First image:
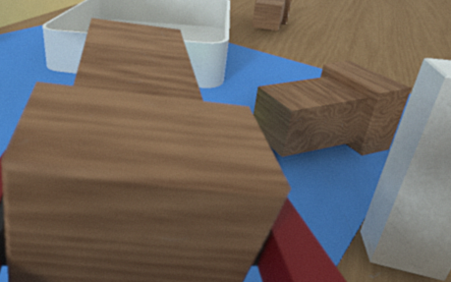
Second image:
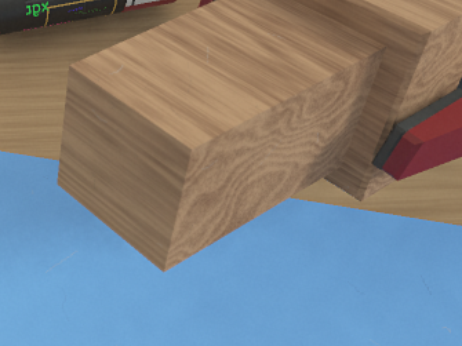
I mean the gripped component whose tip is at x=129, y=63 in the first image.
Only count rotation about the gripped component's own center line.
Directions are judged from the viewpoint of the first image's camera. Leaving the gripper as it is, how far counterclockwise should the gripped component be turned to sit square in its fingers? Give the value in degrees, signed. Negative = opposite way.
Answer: 8
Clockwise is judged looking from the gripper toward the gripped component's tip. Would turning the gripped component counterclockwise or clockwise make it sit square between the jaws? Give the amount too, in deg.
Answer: counterclockwise, 8°
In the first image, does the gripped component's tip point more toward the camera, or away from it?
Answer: away
